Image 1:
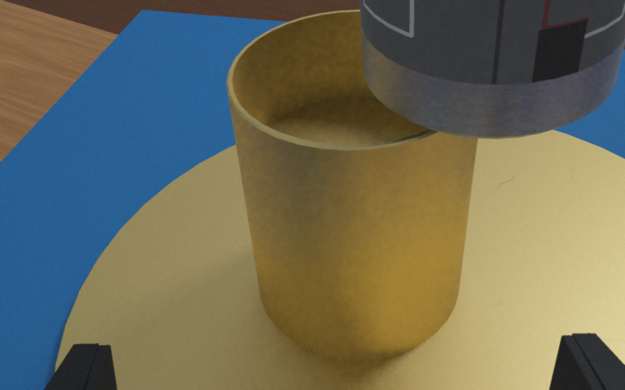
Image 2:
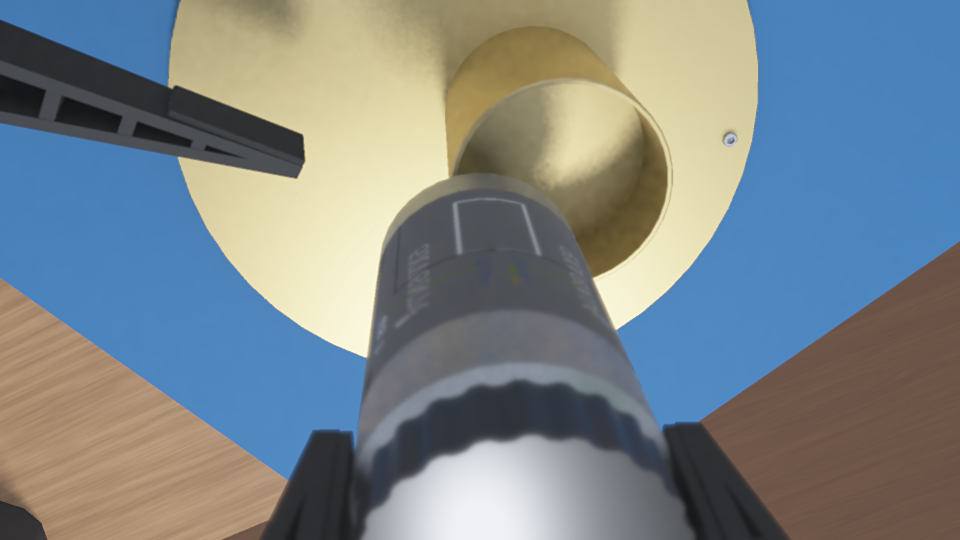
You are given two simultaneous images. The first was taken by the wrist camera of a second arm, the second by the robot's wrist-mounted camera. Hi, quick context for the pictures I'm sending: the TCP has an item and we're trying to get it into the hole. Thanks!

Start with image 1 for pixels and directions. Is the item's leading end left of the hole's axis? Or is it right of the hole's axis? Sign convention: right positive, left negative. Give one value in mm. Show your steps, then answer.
Leading end at (484, 70), hole at (353, 69)
Gap along the axis ≈ 3.1 mm
Pushed straight in, it lands at (483, 83)
Its miss has a component of 129.9 px right
Scale that way ≈ 5.01 px/mm
Offset = 129.9 / 5.01 = 25.9 mm
Answer: 25.9
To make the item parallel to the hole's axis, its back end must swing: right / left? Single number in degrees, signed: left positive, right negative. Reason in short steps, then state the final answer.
Leading end at (484, 70)
10 mm back along its center line: (489, 24)
If it were straight, that would be at (490, 23)
The difference has a component of 1.6 px left
At about 5.54 px/mm, that's 1.6 / 5.54 = 0.3 mm
Its back end leans asin(0.3 / 10) = 2° that way, so its leading end points right
Answer: -2
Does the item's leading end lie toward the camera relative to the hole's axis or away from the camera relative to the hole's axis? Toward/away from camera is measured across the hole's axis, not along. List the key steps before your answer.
Image 1: leading end at (484, 70), hole at (353, 69)
Image 2: leading end at (478, 264), hole at (561, 191)
Let g be the gap along the axis, d the offset away from image 1's camera, and s the offset to the right in image 1
s ≈ 25.9 mm
In image 1 it looks -1.0 mm out along the axis: 0.85 g + 0.52 d - 0.05 s = -1.0
In image 2 it looks 8.5 mm out along the axis: 0.4 g + 0.82 d + 0.41 s = 8.5
Solving: g = 2.7 mm, d = -3.9 mm
Answer: toward
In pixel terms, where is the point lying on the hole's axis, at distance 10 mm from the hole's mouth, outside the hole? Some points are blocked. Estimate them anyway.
(353, 25)
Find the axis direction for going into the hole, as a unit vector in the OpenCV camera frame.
[0.06, 0.75, 0.66]
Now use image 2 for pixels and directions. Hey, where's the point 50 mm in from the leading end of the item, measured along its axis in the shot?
(495, 380)
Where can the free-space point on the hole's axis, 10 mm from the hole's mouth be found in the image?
(568, 207)
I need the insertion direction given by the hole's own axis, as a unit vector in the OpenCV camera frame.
[-0.06, -0.46, 0.89]
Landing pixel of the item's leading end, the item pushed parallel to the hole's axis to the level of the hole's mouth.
(477, 258)
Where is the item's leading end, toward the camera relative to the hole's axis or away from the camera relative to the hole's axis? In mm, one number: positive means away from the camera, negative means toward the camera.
11.8
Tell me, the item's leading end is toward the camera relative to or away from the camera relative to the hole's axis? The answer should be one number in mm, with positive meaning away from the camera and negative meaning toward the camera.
11.8
